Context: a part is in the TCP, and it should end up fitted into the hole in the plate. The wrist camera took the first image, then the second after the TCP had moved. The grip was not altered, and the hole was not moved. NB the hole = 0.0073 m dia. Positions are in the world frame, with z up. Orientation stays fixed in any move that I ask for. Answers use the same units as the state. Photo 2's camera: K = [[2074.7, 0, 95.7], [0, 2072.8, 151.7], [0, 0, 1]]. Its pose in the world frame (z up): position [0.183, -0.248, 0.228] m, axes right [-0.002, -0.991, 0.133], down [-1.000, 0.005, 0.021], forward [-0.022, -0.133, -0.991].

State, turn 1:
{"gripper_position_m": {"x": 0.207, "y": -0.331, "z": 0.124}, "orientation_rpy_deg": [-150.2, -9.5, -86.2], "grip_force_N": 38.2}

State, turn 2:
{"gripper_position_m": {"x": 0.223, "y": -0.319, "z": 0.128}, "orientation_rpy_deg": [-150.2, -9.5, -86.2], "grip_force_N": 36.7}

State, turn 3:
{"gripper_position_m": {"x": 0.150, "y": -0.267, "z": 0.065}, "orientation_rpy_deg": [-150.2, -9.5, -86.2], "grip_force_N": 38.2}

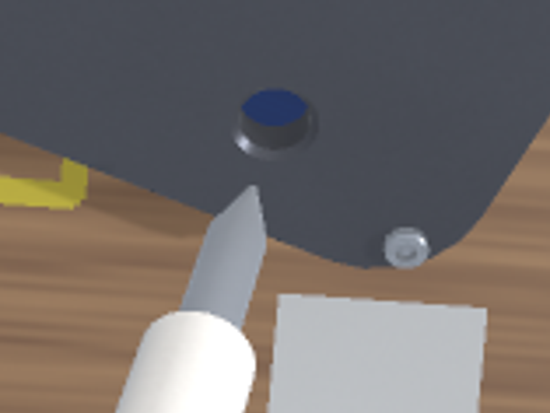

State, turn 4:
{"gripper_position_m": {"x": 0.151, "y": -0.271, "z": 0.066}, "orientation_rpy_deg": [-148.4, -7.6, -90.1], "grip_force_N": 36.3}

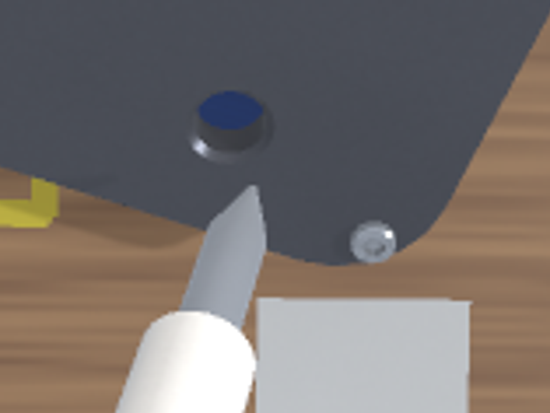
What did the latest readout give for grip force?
36.3 N
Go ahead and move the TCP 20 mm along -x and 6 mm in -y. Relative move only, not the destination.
{"x": -0.020, "y": -0.006, "z": 0.000}
